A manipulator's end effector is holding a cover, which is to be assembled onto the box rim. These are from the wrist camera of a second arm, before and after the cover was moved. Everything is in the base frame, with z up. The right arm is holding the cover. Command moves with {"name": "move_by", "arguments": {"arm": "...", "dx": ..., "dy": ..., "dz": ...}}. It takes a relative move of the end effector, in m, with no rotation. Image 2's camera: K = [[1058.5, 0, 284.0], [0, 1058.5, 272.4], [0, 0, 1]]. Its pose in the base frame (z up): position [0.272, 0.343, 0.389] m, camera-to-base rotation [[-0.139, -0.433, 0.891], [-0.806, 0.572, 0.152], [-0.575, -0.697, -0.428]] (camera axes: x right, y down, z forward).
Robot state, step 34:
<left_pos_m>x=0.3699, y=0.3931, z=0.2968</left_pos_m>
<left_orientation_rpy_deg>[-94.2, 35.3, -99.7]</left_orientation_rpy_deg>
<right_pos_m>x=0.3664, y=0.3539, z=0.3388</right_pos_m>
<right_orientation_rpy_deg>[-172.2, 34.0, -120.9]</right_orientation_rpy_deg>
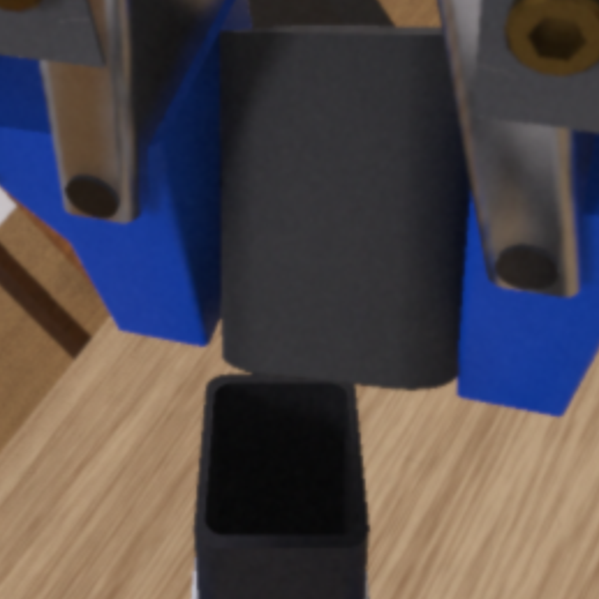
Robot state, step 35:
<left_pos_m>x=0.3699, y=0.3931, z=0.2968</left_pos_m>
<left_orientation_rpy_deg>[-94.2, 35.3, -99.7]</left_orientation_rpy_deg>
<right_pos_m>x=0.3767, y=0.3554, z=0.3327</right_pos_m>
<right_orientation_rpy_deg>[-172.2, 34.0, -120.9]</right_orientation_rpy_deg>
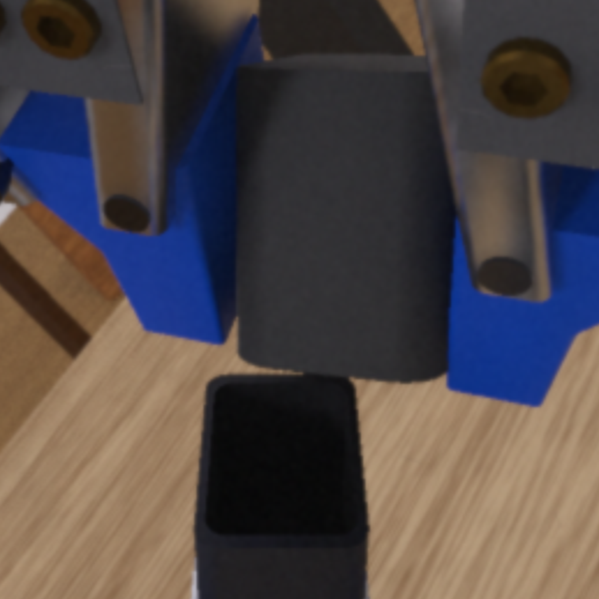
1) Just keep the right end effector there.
{"name": "move_by", "arguments": {"arm": "right", "dx": 0.0000, "dy": 0.0000, "dz": 0.0000}}
